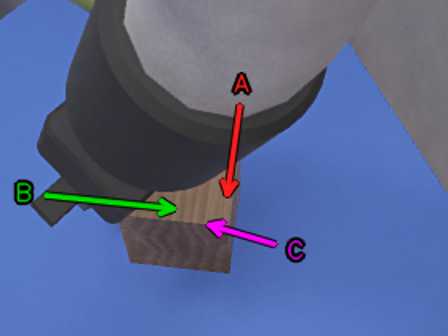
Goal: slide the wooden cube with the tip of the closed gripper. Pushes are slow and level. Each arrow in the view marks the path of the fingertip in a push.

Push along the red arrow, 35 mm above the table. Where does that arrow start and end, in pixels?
From (239, 106) to (227, 194)

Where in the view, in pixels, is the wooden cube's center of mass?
(184, 199)

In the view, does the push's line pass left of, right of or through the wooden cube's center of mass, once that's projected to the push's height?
Right of it

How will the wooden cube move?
It slides, and turns clockwise by about 40° (seen from above).
